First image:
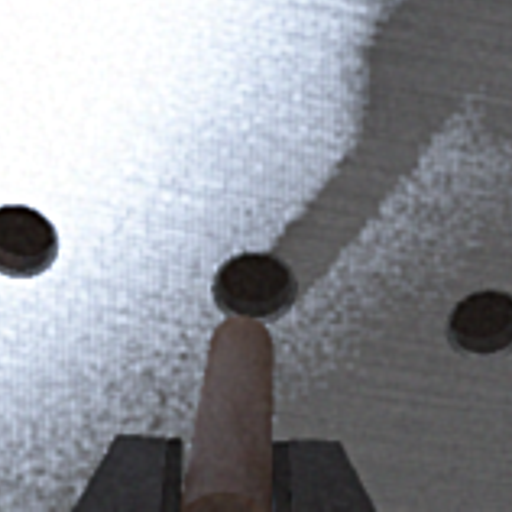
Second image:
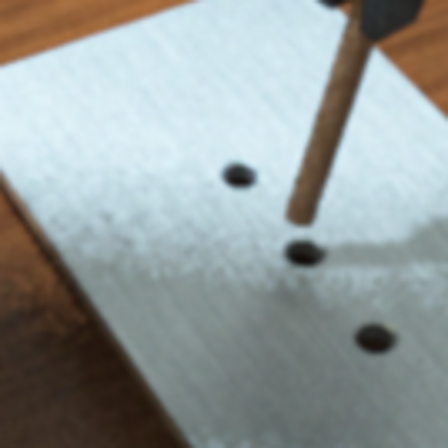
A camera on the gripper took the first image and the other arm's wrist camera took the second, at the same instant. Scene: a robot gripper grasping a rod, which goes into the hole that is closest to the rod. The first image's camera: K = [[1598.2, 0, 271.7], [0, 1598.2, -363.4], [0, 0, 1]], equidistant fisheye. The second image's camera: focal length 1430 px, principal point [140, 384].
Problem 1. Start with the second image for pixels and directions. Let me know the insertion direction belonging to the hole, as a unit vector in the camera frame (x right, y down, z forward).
[-0.01, 0.61, 0.79]
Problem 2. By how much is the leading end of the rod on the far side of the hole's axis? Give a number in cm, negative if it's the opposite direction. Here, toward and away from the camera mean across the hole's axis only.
-0.06
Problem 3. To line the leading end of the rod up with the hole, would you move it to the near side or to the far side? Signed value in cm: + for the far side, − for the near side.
0.06
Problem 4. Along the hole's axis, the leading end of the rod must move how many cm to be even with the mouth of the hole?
1.11 cm
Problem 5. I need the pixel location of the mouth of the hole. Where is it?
[304, 251]
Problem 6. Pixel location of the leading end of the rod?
[298, 219]
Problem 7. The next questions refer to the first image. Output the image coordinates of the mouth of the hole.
[254, 288]
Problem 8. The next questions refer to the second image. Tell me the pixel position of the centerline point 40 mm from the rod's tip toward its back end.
[349, 67]
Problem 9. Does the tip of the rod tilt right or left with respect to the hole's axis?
left
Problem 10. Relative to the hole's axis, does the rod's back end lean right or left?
right
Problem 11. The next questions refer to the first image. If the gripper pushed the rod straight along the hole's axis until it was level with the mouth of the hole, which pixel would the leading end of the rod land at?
[241, 303]
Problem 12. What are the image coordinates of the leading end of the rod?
[241, 344]
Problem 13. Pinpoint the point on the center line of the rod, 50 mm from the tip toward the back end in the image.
[229, 470]
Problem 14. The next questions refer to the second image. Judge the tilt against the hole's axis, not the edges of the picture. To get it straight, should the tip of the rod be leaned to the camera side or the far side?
Lean it 12° to the far side.
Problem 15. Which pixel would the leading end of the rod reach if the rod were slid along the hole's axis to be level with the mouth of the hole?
[293, 252]
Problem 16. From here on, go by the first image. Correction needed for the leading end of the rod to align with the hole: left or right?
right
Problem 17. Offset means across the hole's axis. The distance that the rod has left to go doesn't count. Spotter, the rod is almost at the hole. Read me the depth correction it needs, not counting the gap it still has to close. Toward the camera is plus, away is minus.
+2.1 mm
